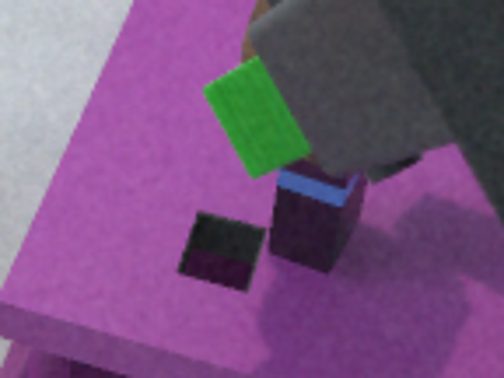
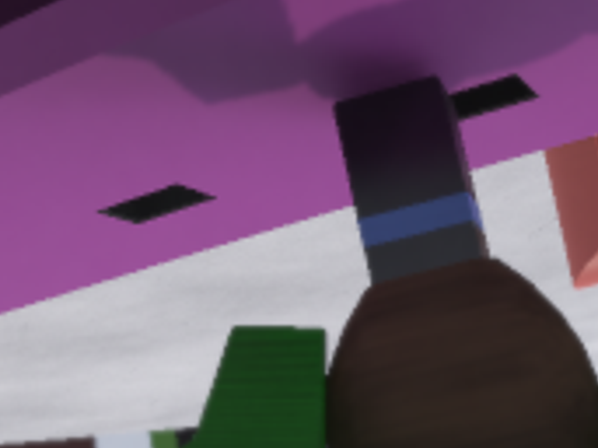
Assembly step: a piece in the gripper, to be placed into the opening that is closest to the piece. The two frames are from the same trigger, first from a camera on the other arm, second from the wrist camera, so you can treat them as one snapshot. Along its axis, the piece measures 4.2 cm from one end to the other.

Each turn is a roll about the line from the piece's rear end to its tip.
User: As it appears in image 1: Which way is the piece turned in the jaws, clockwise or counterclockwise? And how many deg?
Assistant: Counterclockwise, 14°
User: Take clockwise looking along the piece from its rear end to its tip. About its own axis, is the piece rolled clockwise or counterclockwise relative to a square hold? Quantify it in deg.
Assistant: Counterclockwise, 14°
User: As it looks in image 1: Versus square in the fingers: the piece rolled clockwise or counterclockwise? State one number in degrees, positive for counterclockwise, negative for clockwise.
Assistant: 14
